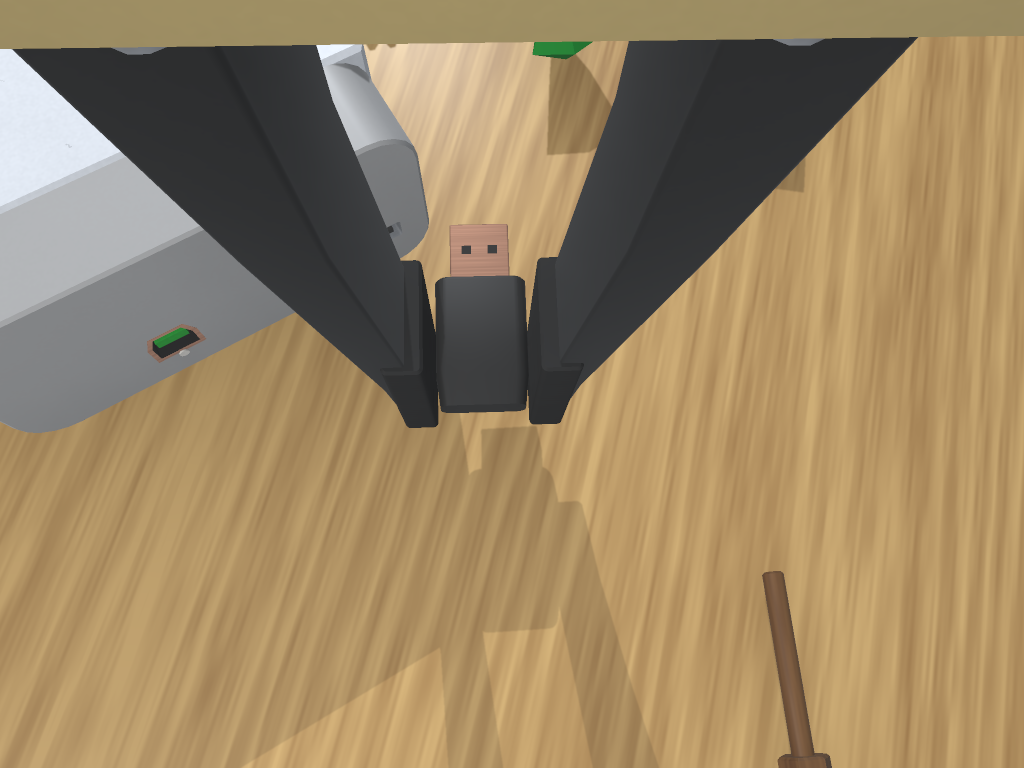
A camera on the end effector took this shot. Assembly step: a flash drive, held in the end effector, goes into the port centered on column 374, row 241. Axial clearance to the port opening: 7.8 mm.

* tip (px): (478, 228)
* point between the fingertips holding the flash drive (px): (482, 381)
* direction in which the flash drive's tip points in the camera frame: [-0.04, -0.97, 0.25]
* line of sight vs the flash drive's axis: 65°
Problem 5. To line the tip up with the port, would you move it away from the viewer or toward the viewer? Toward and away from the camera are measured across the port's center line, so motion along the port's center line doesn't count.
toward
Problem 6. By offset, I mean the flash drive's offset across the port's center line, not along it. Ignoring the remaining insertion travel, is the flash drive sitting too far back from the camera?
Yes.
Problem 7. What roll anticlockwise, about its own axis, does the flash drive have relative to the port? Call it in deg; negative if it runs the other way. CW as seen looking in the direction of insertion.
0
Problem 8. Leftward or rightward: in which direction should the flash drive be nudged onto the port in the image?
Leftward
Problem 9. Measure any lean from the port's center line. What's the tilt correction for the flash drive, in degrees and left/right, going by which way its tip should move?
29° left
